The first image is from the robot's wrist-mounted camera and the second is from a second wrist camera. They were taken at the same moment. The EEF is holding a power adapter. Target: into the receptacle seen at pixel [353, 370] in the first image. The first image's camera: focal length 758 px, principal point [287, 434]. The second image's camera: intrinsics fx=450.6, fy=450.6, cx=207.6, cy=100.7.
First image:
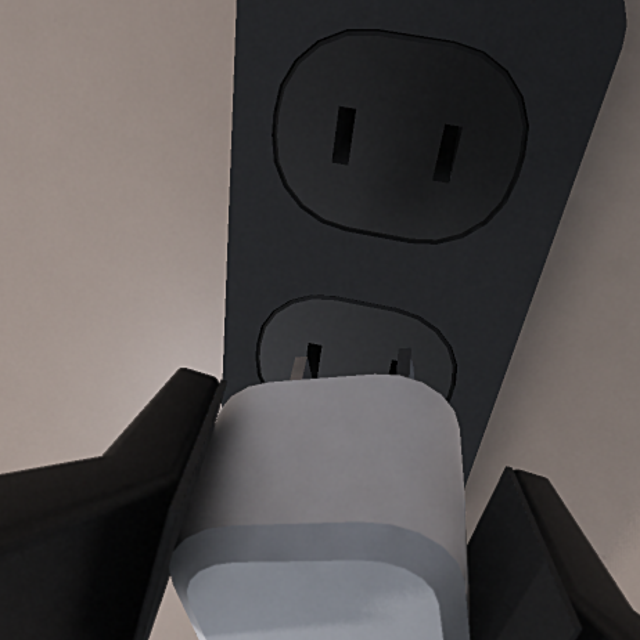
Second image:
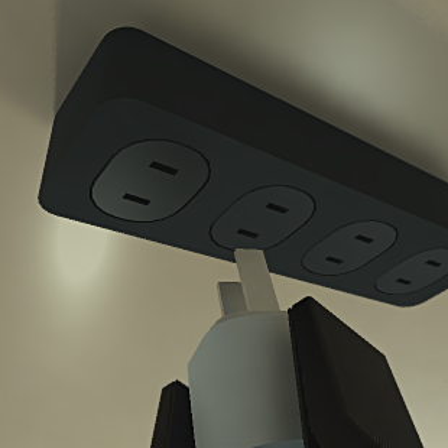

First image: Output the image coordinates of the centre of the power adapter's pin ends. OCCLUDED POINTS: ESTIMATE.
[355, 371]

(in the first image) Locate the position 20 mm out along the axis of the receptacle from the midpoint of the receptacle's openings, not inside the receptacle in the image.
[329, 458]

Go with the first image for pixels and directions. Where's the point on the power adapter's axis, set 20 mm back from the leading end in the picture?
[340, 485]

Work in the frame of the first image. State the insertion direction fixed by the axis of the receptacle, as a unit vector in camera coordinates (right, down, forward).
[0.22, -0.65, 0.73]

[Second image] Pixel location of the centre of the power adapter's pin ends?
[238, 266]

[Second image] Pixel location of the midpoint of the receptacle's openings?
[262, 221]

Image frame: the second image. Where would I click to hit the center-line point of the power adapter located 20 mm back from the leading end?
[260, 358]

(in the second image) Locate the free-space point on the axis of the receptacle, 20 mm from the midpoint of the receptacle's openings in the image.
[279, 293]

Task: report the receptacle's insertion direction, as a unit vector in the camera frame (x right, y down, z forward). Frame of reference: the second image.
[-0.12, -0.65, 0.75]

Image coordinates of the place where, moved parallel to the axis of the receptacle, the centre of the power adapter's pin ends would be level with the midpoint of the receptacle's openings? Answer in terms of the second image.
[227, 206]

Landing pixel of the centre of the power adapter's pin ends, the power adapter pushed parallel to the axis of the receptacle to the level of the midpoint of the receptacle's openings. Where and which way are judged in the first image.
[374, 302]

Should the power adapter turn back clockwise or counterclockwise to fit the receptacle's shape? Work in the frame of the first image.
clockwise

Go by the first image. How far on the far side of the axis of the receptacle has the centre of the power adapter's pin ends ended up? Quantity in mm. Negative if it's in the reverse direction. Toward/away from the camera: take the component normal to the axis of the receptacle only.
-12.6

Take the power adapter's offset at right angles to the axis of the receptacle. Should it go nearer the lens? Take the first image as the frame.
No

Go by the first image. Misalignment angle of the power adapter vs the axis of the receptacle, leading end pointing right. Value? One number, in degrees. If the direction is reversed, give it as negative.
-4

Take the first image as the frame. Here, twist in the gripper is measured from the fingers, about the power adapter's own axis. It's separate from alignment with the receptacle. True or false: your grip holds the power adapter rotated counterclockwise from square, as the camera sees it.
True

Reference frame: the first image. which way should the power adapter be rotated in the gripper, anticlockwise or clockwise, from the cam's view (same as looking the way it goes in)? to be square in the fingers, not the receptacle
clockwise

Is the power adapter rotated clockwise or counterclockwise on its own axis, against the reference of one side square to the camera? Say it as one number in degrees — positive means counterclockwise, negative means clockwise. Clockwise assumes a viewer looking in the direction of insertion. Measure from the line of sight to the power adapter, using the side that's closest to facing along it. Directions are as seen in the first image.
+14

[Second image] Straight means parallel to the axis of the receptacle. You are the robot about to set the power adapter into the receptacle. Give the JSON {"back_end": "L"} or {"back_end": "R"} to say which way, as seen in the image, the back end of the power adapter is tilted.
{"back_end": "R"}

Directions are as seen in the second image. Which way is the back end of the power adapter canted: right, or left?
It's canted right.

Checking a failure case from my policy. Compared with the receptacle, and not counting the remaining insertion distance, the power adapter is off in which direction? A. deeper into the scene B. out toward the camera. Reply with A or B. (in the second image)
B

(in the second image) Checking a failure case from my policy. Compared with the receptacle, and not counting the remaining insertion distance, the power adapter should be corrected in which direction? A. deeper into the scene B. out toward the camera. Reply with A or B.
A
